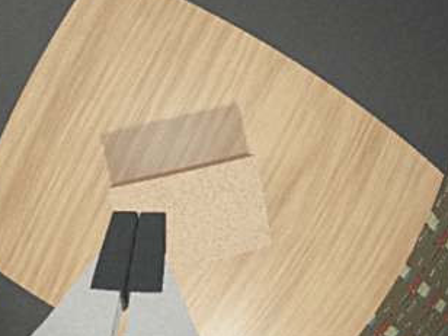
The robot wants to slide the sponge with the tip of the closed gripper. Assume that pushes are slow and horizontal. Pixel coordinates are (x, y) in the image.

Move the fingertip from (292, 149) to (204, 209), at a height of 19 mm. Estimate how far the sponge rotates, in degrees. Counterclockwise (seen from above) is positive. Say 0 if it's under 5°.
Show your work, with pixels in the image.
In the image, it goes mostly left.
The center of mass is at (191, 214).
The push's line passes through the center of mass.
Pushing left, through the center of mass, slides it with almost no turn.
Answer: 0
